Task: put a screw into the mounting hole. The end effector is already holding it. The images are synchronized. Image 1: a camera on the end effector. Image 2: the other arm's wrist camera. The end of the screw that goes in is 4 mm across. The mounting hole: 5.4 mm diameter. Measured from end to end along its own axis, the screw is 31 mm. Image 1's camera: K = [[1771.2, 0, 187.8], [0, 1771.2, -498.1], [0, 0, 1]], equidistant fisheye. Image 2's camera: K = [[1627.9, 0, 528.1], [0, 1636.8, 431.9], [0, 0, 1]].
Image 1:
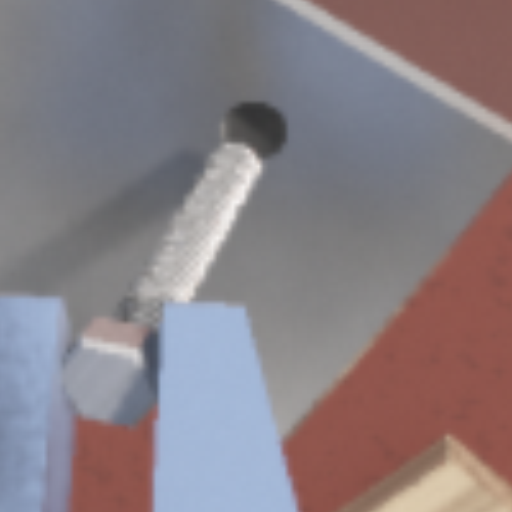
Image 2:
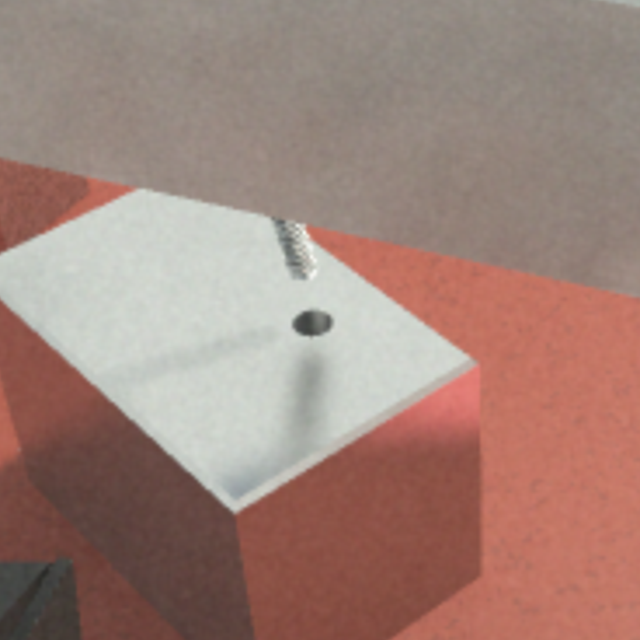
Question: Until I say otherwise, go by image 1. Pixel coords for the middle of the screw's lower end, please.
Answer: (236, 164)

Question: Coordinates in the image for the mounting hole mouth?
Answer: (253, 131)

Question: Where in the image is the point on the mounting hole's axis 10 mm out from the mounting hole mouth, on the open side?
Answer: (245, 190)

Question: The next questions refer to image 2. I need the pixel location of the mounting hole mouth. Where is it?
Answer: (312, 323)

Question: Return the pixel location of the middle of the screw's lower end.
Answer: (303, 273)

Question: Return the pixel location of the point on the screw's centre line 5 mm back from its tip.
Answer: (293, 241)

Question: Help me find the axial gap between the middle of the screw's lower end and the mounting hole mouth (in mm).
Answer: 7 mm

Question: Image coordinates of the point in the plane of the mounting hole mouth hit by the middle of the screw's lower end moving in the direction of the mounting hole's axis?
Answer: (308, 317)

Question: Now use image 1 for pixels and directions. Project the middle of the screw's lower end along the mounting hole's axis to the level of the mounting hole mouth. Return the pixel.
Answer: (242, 121)

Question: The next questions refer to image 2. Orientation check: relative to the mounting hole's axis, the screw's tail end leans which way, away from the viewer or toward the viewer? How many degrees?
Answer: Away, 4°

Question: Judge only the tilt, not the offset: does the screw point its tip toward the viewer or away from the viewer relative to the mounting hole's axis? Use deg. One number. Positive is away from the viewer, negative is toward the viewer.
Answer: -4

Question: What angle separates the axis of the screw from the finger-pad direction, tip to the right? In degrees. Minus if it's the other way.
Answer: 14

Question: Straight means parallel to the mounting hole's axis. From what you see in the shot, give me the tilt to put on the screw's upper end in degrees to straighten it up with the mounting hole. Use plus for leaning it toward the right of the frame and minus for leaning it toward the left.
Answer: 10°

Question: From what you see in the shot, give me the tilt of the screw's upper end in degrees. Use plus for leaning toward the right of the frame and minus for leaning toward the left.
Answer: -10°

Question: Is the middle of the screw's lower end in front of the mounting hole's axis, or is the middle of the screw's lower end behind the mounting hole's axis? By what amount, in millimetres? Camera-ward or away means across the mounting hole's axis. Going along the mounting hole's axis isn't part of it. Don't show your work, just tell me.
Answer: Behind, 1 mm

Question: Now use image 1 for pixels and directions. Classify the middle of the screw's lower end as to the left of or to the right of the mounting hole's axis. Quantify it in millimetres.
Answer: Left, 1 mm
